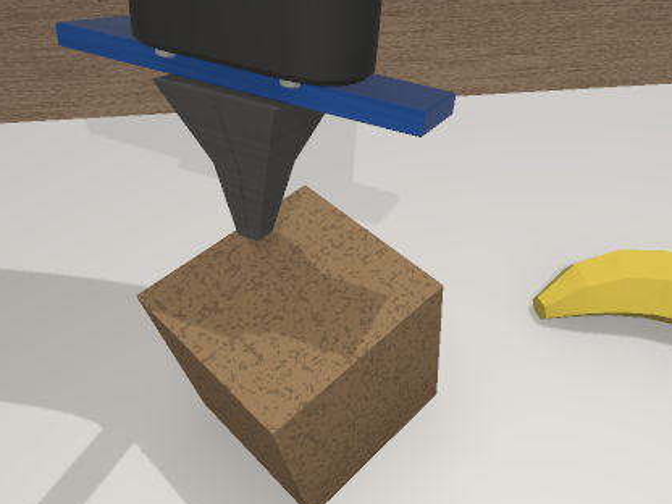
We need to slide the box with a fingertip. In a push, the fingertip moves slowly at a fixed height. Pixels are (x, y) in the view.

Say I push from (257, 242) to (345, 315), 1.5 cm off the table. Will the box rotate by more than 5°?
Yes
